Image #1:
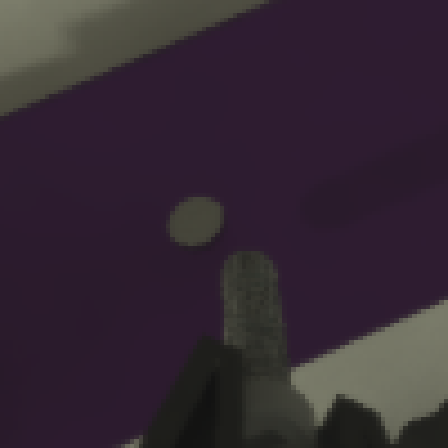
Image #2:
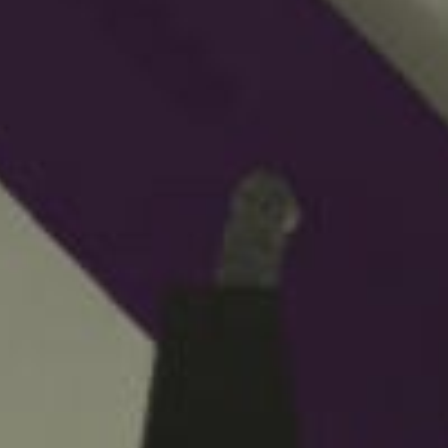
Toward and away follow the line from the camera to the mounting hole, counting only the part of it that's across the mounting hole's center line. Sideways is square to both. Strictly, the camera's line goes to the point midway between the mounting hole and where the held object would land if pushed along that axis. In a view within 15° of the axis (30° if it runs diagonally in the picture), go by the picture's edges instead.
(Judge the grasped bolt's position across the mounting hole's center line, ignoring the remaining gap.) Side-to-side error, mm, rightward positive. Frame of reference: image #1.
2 mm
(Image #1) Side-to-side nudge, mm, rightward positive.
-2 mm
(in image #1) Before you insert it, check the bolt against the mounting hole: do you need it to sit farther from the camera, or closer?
Closer
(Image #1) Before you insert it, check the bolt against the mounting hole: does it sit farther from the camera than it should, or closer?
Farther
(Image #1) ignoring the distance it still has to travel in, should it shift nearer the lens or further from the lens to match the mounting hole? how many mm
nearer the lens, 3 mm
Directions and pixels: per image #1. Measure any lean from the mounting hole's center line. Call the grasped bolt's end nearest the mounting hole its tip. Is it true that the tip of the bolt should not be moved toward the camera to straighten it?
No
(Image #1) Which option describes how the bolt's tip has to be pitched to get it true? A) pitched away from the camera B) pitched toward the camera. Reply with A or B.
B
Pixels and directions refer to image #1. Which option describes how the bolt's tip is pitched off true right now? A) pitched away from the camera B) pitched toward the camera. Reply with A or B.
A
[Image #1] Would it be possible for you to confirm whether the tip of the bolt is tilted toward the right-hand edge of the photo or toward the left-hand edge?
It is tilted toward the right-hand edge.
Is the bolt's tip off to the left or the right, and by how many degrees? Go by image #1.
The right, 8.6°
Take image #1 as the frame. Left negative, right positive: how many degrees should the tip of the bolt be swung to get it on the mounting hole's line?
-8.6°
